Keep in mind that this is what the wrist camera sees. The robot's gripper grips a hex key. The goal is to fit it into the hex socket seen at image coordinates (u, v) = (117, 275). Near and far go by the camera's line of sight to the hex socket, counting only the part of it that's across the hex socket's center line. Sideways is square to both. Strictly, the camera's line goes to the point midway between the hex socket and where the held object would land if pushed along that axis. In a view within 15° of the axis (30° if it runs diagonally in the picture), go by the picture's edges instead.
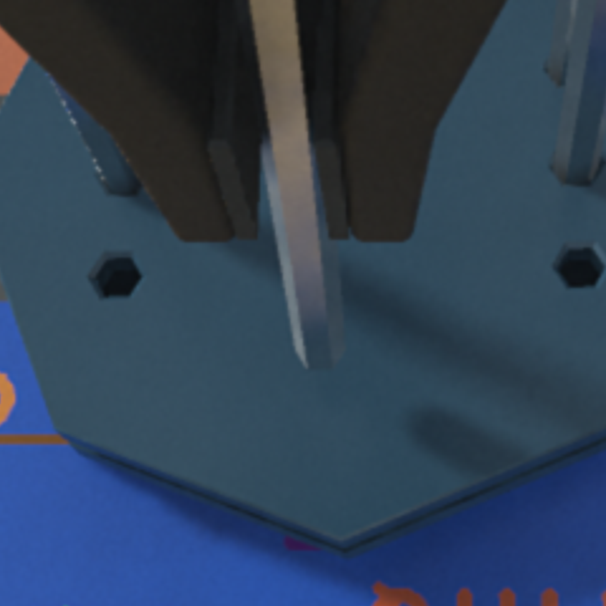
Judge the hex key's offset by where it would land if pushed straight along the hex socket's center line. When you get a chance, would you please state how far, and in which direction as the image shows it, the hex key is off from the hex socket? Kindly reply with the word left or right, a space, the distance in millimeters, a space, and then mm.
right 21 mm
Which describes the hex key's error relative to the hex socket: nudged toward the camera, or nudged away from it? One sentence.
It's nudged toward the camera.
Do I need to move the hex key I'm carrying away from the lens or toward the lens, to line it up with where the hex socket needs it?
I need to move it away from the lens.
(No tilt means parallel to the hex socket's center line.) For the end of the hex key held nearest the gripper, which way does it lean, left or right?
right
